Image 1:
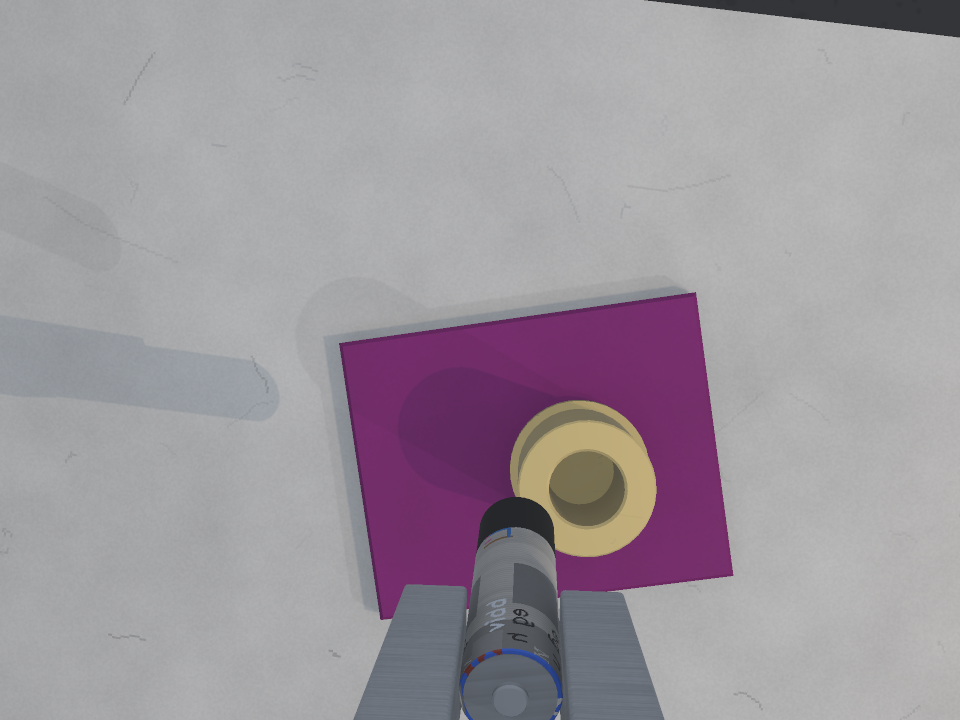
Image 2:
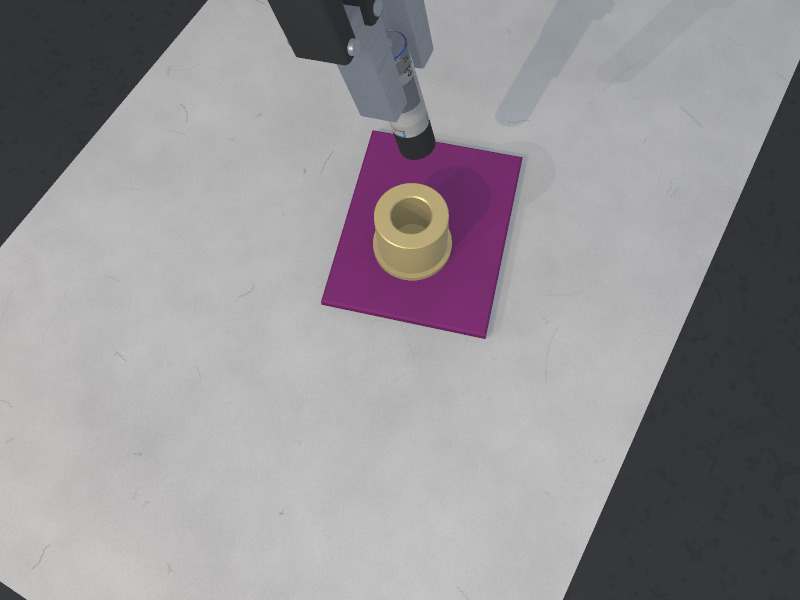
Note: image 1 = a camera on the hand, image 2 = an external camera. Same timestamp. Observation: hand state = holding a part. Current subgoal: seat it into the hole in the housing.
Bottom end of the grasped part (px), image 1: (516, 530)
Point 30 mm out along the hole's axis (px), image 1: (599, 521)
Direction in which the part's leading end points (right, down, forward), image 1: [0.06, -0.26, 0.96]
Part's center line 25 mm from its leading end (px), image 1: (514, 599)
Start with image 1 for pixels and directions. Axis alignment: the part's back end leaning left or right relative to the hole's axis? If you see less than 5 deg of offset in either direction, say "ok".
ok
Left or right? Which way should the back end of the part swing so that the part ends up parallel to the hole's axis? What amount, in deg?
1 deg right
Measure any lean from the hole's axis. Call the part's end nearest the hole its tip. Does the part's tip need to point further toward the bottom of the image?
Yes
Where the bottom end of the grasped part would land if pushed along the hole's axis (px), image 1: (517, 501)
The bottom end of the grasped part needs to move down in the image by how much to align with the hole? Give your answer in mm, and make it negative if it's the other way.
-2.9
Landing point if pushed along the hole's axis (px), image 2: (418, 182)
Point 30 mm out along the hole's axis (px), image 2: (409, 174)
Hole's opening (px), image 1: (586, 489)
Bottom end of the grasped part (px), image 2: (417, 145)
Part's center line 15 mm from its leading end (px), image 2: (409, 119)
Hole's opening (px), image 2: (411, 214)
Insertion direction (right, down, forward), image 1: [0.05, -0.05, 1.00]
